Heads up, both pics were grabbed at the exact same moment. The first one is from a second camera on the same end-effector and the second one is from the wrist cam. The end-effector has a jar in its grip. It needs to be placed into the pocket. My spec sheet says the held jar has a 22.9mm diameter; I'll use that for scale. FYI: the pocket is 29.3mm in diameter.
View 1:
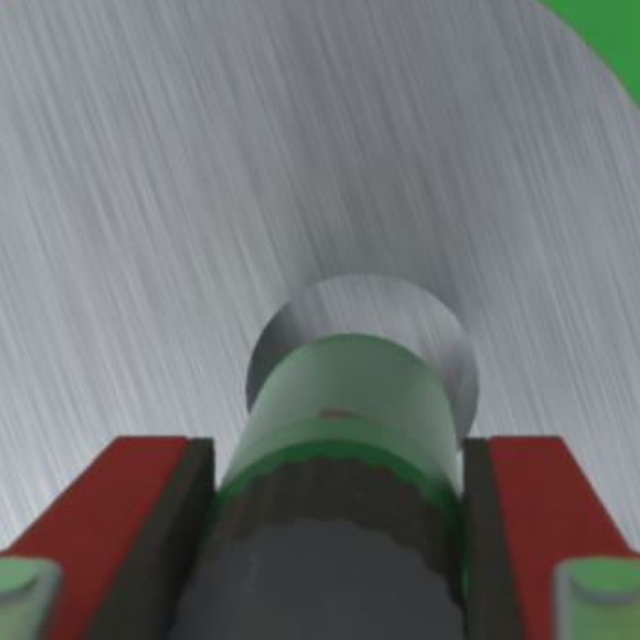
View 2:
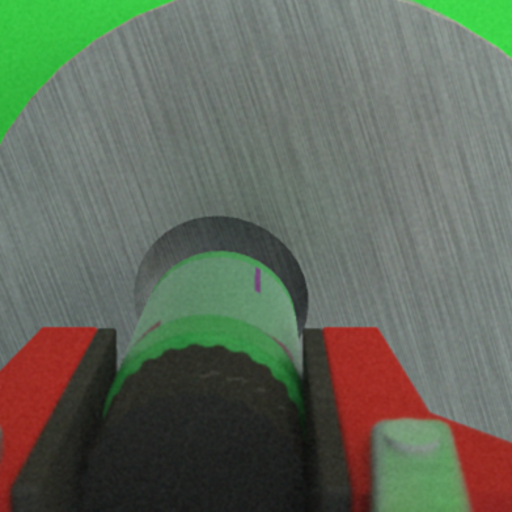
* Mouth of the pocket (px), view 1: (363, 389)
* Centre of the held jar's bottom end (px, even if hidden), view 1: (353, 424)
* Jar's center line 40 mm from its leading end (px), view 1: (328, 597)
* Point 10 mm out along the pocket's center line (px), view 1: (367, 409)
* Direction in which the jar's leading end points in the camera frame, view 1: [0.00, -0.14, 0.99]
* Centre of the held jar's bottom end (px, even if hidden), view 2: (220, 320)
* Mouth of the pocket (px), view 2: (220, 300)
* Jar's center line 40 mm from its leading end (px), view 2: (201, 451)
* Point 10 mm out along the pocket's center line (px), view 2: (211, 326)
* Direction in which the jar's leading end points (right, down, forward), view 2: [0.00, -0.14, 0.99]
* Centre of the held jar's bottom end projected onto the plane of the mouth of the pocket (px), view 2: (229, 292)
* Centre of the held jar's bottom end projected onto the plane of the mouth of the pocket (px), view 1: (350, 401)
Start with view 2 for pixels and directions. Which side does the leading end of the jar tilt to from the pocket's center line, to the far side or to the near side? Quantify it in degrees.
Far side, 6°
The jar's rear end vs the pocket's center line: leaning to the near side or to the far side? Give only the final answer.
Near side
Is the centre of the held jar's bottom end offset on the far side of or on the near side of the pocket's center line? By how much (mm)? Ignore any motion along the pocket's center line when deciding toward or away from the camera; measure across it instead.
Near side, 1.9 mm
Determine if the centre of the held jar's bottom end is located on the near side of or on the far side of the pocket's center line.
Near side
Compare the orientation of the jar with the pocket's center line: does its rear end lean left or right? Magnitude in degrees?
Right, 3°
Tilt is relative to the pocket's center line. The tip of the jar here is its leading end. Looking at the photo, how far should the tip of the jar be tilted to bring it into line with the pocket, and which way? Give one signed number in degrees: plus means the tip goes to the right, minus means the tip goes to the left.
3°
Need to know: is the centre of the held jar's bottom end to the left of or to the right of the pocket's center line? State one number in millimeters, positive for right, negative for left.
1.0
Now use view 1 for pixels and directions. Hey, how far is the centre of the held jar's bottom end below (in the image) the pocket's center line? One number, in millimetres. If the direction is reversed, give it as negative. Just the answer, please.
1.5
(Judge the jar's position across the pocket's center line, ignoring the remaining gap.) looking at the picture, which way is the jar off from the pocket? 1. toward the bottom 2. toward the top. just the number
1
